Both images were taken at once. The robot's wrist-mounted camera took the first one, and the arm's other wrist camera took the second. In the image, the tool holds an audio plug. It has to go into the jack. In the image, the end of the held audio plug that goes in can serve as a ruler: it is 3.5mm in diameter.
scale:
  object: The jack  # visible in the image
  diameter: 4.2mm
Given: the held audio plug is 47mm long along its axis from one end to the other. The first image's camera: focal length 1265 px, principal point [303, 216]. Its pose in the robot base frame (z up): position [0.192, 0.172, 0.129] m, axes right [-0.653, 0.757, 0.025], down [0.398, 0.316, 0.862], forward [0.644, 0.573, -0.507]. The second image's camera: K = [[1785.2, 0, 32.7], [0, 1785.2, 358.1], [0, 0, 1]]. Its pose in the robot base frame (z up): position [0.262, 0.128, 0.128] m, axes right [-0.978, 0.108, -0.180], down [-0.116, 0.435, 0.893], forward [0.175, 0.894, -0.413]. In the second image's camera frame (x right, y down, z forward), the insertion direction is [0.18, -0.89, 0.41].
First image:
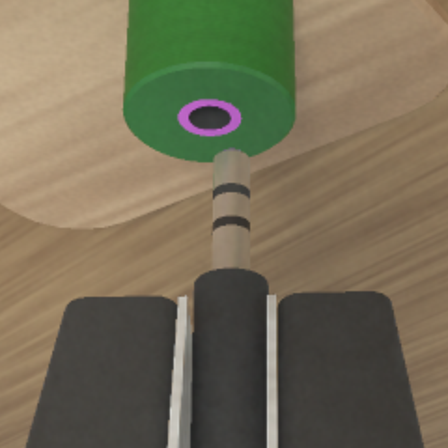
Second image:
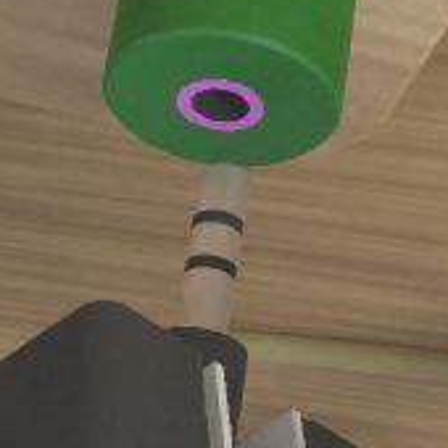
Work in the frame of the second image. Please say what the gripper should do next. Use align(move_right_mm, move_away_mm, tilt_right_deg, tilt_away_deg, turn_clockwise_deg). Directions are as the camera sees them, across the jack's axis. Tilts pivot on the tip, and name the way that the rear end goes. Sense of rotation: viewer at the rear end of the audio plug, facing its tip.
align(-1.2, -1.9, 0, 0, 0)
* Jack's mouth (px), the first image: [209, 117]
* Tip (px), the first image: [231, 155]
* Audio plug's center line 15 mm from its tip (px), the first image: [231, 295]
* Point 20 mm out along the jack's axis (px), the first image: [206, 302]
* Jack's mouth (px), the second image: [220, 105]
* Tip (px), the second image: [226, 171]
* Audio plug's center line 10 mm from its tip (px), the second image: [206, 297]
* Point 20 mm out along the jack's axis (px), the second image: [178, 361]
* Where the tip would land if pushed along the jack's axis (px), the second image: [234, 122]
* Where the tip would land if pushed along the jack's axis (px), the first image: [231, 120]
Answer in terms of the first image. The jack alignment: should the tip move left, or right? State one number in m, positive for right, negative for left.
-0.0022
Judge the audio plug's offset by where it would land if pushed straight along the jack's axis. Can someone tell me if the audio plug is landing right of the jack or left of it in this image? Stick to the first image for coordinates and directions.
It's landing right of it.
